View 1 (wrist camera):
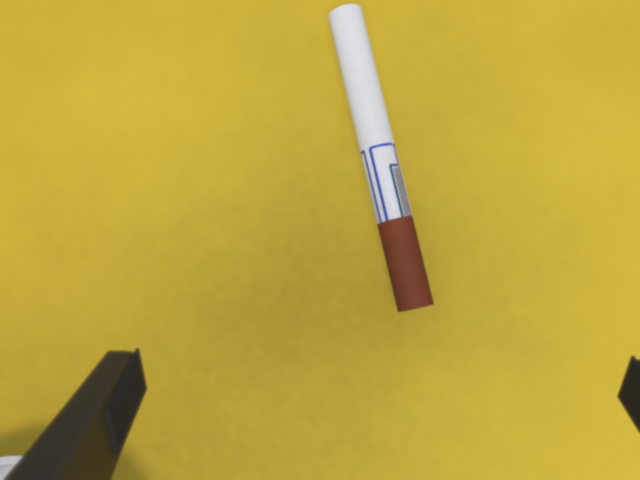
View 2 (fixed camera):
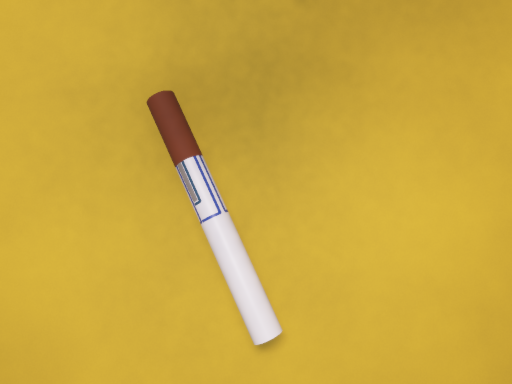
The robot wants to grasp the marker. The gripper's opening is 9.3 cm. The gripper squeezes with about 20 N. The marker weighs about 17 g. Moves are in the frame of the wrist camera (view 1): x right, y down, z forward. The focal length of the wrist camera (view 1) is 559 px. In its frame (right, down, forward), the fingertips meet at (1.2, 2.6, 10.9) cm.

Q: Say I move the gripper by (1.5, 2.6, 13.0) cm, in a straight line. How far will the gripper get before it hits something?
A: All the way
